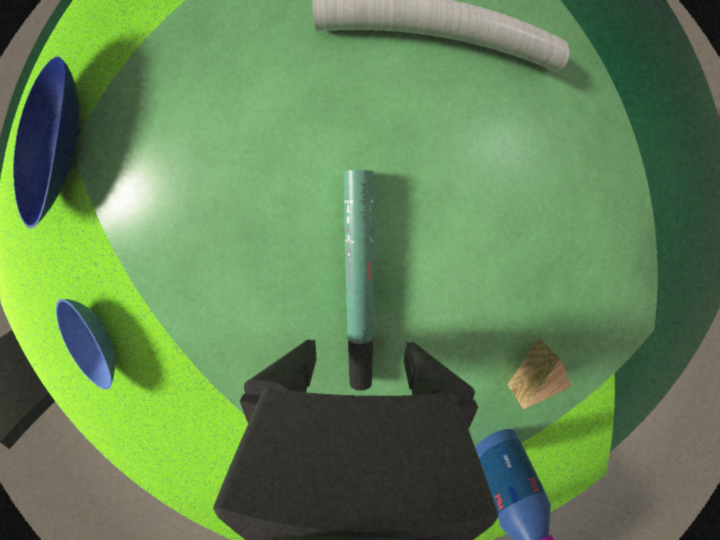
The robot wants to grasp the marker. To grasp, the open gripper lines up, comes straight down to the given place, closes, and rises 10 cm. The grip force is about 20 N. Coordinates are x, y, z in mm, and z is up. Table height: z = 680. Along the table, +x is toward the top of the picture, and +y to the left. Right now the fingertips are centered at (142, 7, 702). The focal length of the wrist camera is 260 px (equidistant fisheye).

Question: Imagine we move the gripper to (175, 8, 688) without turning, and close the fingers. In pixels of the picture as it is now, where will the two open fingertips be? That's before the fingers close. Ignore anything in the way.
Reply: (315, 290) and (404, 292)

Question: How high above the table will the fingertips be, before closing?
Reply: 8 mm

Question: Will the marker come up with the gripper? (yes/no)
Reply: yes
